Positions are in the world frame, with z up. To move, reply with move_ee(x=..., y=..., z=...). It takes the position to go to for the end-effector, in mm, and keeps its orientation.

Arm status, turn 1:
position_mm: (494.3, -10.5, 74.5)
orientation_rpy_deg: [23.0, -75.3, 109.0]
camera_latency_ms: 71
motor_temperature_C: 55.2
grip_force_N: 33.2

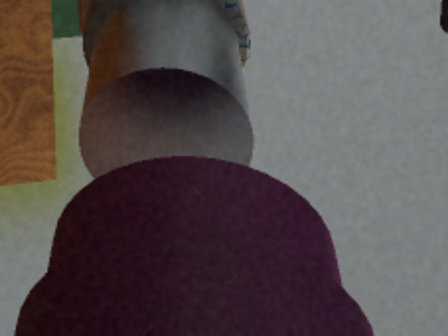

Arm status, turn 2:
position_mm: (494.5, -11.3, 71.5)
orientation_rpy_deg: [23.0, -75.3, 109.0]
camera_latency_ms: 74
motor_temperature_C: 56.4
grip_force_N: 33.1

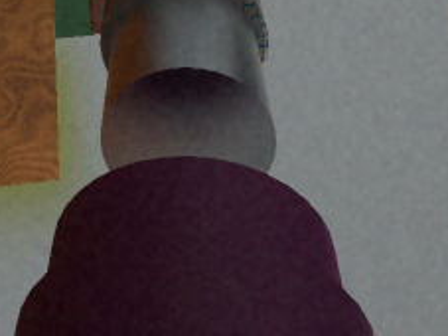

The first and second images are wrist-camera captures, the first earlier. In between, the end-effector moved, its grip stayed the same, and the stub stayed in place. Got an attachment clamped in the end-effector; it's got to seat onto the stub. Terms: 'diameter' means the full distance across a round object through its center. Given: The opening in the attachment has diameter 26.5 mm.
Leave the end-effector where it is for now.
move_ee(x=494.5, y=-11.3, z=71.5)
